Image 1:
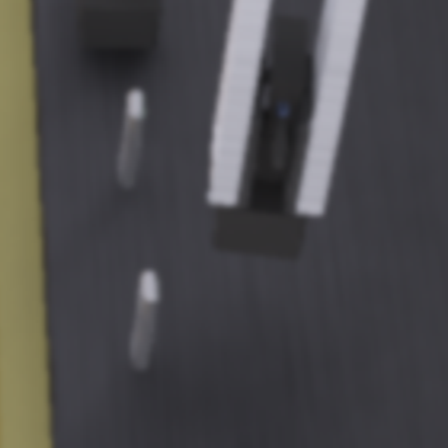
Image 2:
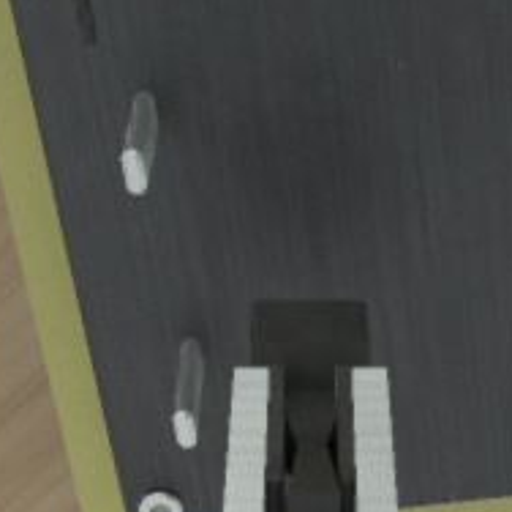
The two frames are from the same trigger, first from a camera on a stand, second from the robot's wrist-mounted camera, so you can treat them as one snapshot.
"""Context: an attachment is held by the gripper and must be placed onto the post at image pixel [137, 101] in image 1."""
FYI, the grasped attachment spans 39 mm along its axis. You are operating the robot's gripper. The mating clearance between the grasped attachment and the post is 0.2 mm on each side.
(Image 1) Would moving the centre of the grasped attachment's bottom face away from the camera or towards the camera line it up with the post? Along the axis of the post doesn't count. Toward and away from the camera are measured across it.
Away

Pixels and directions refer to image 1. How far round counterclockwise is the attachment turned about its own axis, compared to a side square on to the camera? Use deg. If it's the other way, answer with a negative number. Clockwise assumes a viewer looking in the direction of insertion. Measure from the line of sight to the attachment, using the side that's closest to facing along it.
6.0

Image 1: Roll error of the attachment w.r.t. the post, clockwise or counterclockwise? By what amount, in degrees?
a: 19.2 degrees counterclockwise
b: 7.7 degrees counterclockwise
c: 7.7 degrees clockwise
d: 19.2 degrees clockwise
c

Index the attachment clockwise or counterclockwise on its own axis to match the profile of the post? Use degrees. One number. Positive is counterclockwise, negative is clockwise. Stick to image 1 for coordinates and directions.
7.7

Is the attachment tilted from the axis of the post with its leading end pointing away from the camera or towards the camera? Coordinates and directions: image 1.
Towards

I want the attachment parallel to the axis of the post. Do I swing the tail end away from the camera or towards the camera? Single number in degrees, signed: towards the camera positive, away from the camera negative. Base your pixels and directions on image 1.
1.8
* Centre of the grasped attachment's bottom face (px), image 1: x=258, y=213
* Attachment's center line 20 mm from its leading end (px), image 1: x=274, y=131
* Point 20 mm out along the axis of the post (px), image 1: x=148, y=23
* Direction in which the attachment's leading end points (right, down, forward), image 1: [-0.04, 0.72, 0.69]
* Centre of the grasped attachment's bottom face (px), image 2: x=308, y=361
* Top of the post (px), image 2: x=134, y=174
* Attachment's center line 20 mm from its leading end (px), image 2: x=310, y=447
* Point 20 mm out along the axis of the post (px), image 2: x=118, y=250
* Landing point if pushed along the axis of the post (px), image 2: x=308, y=344
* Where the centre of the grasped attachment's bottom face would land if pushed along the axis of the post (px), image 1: x=255, y=229

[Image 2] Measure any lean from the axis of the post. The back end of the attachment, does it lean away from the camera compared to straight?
No

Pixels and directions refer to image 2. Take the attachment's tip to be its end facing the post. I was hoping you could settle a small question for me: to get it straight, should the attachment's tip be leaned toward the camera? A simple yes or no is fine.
Yes
